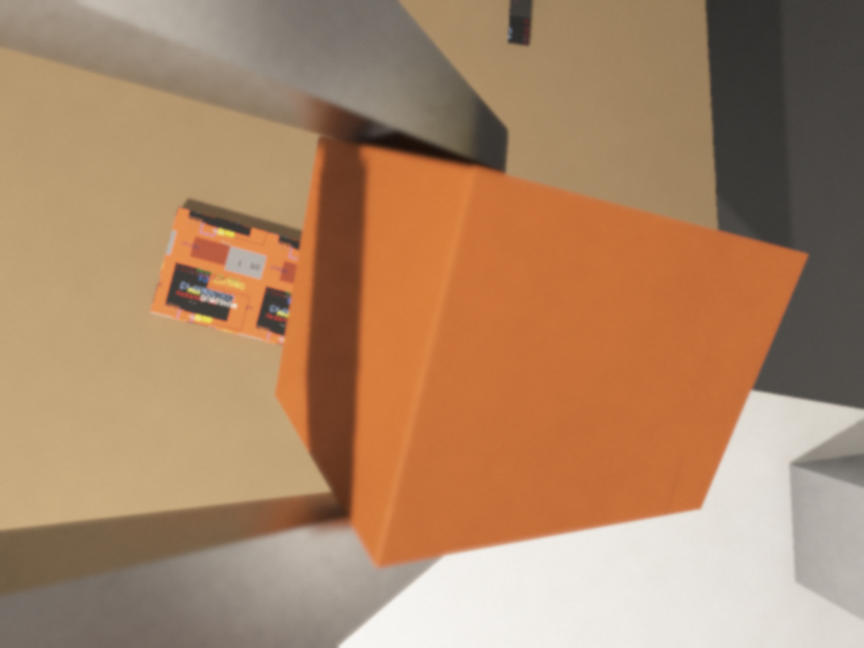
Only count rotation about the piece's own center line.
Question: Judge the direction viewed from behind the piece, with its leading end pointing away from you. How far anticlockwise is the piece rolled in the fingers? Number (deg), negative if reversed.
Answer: -17
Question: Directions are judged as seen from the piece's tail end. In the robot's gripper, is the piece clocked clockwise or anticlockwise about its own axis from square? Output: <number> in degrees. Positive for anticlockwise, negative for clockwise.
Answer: -17
